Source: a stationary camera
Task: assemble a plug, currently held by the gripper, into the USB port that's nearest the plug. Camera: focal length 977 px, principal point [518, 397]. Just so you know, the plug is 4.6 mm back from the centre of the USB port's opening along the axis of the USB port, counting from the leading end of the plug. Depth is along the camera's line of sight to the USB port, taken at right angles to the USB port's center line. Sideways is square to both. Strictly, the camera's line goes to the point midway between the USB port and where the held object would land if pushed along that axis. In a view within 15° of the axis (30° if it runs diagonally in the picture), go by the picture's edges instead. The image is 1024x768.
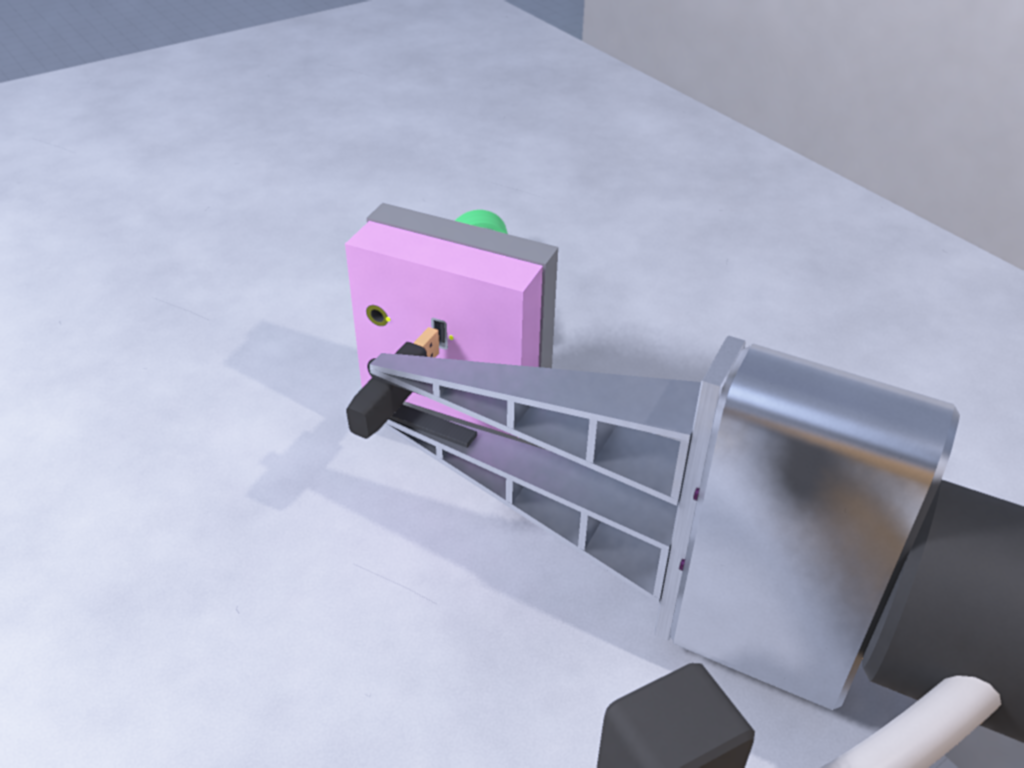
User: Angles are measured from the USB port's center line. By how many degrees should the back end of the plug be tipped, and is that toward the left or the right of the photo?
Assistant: 2°, toward the right.
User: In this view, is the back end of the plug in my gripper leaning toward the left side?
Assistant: Yes
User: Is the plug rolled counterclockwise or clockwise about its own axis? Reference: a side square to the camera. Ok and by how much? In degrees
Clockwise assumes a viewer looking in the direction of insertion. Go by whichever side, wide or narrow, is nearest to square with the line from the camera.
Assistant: 34° counterclockwise
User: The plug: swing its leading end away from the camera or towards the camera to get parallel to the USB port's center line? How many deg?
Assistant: 5° away
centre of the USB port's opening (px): [439, 333]
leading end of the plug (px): [434, 340]
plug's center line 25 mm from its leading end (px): [398, 378]
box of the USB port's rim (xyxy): [433, 319, 445, 347]
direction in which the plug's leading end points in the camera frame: [0.47, -0.61, 0.63]
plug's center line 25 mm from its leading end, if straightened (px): [403, 377]
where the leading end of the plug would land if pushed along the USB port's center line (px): [439, 333]
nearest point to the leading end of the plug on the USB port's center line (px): [434, 340]
